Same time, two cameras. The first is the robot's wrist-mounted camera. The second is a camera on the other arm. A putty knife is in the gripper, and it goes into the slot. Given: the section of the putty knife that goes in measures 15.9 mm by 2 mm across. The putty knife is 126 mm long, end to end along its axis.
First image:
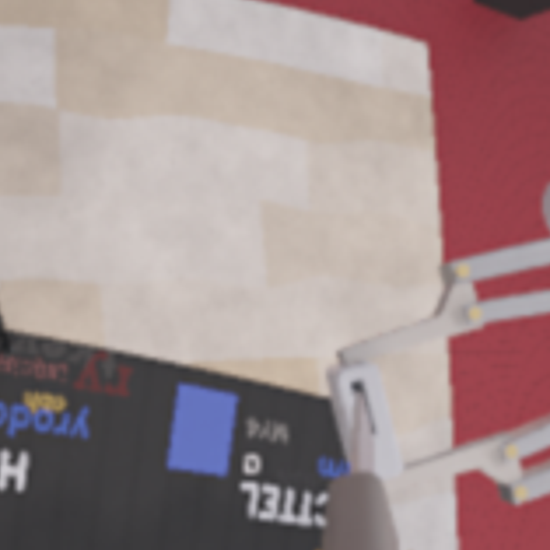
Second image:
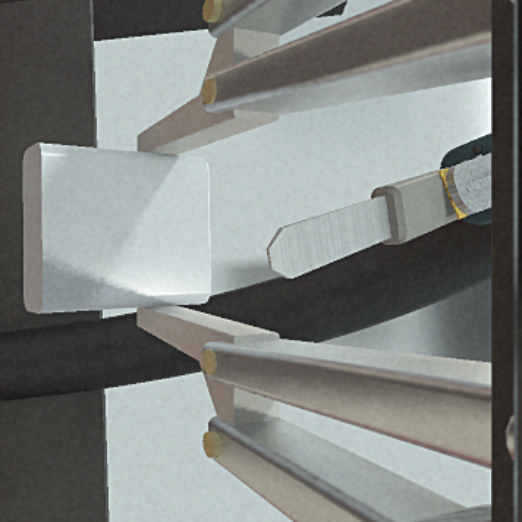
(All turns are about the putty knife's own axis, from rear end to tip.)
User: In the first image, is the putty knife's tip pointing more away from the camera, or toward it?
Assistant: away
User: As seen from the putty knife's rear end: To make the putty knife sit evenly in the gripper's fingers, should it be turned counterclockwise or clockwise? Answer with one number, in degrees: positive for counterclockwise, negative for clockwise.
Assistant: -14
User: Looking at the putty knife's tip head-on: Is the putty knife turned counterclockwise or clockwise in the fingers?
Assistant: clockwise
